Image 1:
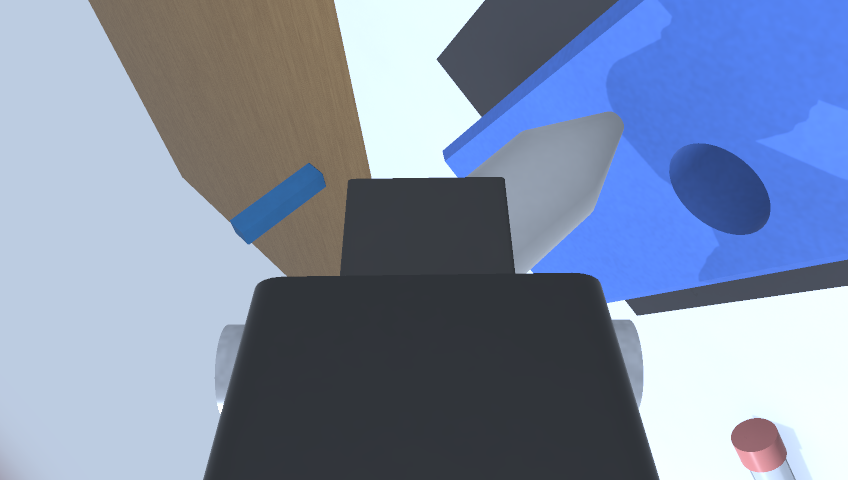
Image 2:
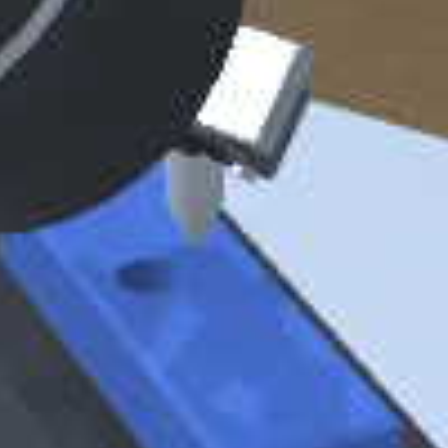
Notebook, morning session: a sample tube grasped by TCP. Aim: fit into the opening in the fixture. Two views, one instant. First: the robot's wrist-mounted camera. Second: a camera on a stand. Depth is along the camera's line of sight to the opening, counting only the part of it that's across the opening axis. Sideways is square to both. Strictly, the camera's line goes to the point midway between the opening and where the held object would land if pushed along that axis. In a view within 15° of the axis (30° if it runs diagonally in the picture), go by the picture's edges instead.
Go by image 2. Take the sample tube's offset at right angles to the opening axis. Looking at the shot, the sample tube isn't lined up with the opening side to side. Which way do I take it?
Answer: Left

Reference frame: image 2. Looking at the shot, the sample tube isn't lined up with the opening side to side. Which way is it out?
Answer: Right

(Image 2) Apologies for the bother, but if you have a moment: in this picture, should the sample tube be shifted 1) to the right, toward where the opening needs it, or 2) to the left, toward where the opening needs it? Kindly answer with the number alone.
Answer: 2

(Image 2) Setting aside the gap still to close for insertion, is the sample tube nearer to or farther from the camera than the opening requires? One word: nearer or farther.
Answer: farther

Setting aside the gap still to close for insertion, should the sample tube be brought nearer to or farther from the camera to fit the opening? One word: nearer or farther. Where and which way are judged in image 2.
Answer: nearer

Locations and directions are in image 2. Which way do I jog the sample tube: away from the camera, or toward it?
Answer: toward
